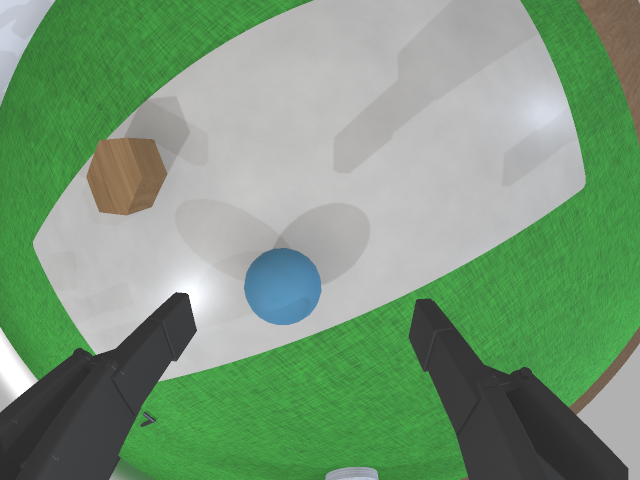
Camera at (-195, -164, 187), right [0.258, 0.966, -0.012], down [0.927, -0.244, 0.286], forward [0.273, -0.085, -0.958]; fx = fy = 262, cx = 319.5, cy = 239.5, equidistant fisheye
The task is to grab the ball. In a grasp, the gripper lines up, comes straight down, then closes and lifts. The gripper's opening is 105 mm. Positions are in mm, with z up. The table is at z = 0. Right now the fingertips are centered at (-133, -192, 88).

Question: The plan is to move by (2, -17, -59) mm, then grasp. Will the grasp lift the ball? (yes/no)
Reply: yes

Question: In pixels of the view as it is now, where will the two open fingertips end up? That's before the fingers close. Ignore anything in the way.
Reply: (209, 274) and (360, 279)
